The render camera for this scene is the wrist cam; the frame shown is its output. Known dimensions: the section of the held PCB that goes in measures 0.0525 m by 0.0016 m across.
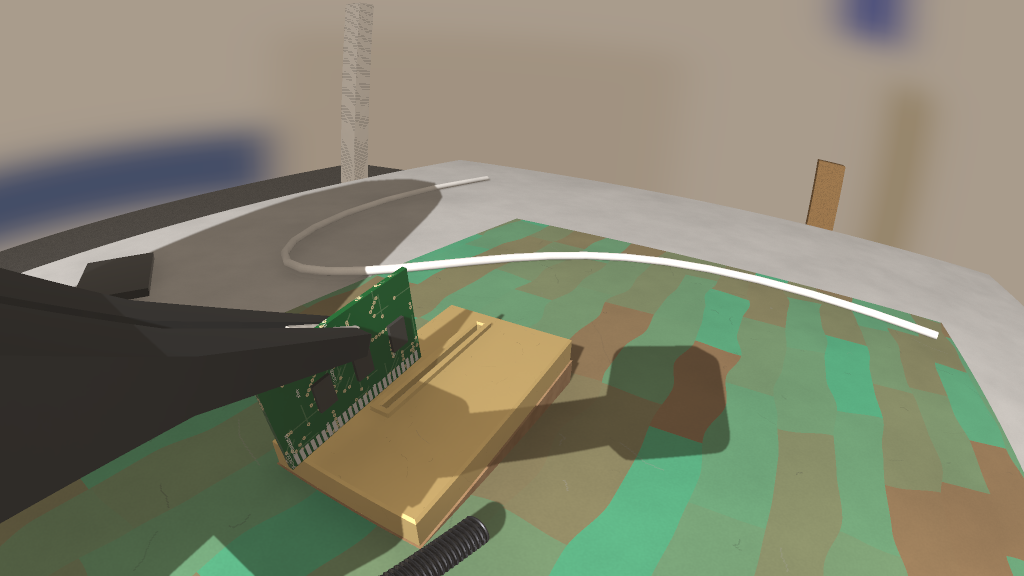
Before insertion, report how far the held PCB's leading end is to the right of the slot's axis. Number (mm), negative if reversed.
-24.4

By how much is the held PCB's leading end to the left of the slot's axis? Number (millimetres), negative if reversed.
24.4

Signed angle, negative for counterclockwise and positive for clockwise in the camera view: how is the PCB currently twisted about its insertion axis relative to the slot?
4°

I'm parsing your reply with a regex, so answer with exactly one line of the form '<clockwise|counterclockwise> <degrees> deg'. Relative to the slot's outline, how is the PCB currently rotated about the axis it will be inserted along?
clockwise 4 deg

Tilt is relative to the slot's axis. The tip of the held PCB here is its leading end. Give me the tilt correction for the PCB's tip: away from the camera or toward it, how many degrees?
Toward the camera, 5°

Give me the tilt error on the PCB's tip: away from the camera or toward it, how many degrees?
Away from the camera, 5°

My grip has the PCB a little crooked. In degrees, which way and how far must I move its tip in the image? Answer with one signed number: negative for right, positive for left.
4°

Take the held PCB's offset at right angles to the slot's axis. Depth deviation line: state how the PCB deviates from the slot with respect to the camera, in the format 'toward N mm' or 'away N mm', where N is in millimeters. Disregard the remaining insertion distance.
toward 23.7 mm

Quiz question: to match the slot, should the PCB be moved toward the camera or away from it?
Away from it

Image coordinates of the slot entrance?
[436, 360]

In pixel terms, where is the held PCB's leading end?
[359, 408]

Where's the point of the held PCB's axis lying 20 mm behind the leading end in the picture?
[343, 352]

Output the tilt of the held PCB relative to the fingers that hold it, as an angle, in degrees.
61

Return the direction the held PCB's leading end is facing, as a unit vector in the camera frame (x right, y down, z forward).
[0.03, 0.84, 0.54]

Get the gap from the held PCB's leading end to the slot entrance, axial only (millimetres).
3.0

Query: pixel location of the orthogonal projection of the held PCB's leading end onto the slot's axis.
[436, 352]

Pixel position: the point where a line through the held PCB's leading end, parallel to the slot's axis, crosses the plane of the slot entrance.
[361, 417]

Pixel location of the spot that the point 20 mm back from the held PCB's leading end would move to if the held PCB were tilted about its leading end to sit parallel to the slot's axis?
[349, 348]

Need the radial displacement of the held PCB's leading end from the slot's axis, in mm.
34.0
